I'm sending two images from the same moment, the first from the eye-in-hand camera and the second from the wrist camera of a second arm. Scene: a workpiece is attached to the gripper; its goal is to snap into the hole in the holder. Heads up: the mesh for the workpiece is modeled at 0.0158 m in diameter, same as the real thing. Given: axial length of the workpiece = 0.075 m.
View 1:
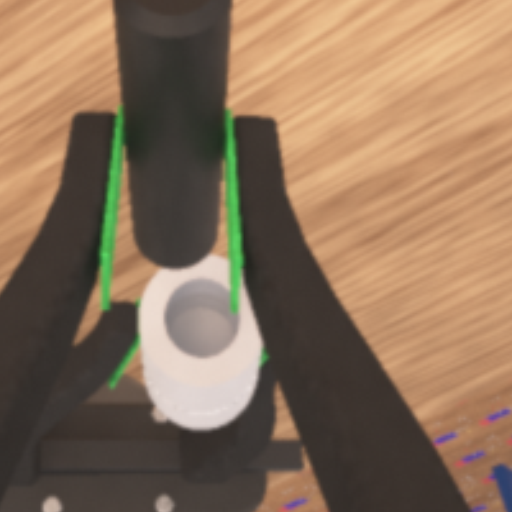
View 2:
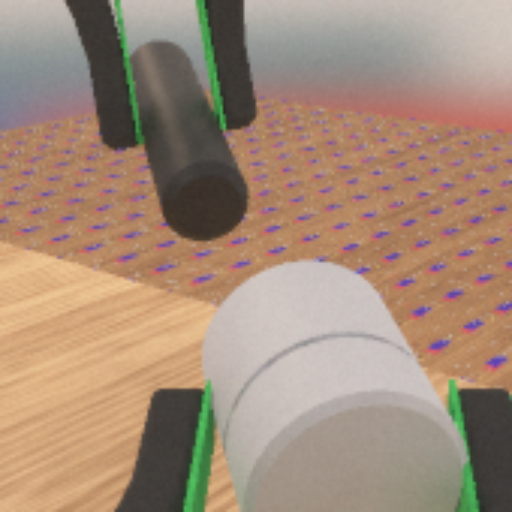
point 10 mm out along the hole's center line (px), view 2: [282, 311]
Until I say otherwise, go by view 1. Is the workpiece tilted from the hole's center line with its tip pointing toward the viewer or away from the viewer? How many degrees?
0°
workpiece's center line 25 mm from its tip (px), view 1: [174, 165]
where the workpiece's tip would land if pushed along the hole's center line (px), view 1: [176, 322]
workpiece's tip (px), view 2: [207, 206]
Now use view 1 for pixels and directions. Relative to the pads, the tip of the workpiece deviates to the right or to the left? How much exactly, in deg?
right, 1°
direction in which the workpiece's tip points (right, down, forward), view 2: [0.26, 0.31, -0.91]
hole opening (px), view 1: [202, 317]
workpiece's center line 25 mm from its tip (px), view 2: [187, 151]
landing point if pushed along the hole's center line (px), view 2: [259, 348]
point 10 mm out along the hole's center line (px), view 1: [202, 299]
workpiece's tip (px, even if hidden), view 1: [175, 230]
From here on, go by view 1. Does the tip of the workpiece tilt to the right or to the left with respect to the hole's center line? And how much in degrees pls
0°
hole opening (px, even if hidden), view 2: [297, 347]
